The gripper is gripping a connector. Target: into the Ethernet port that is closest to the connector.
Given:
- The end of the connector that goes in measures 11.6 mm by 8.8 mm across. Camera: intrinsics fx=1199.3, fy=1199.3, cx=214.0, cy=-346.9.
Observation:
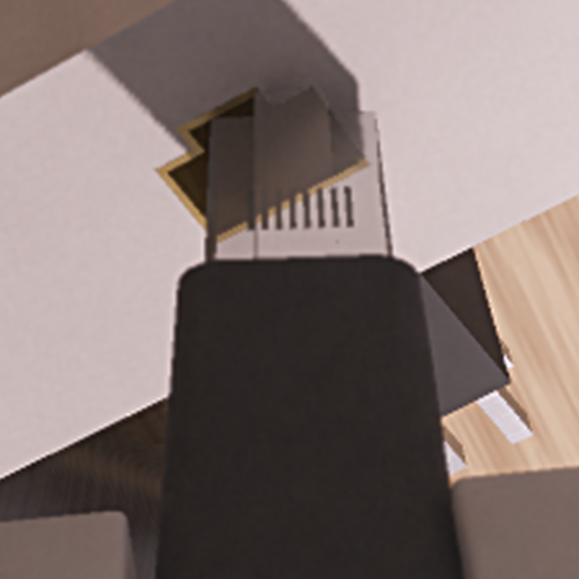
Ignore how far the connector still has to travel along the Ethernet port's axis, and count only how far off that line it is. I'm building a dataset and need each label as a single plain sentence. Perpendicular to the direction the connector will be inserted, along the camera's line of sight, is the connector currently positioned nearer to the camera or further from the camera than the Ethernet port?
It is positioned nearer to the camera.
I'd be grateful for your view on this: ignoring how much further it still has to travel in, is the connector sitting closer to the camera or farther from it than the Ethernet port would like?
closer
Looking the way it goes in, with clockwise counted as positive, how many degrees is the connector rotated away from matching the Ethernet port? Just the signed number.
+27
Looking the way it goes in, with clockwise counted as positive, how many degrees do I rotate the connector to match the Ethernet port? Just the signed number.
-27
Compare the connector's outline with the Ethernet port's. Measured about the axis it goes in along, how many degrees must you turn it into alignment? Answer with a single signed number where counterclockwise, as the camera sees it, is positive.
+27 degrees
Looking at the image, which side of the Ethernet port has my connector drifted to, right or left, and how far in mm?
Right, 2.5 mm
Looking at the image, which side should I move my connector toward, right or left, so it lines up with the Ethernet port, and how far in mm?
Left, 2.5 mm
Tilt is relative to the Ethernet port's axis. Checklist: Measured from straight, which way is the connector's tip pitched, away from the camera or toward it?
The tip is pitched 2° toward the camera.
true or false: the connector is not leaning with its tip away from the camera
true
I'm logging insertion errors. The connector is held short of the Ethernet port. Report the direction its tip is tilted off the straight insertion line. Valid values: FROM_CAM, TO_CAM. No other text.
TO_CAM
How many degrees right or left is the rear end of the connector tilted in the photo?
3° left.
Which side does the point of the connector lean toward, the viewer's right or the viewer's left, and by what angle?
The viewer's right, 3°
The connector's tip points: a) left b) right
b
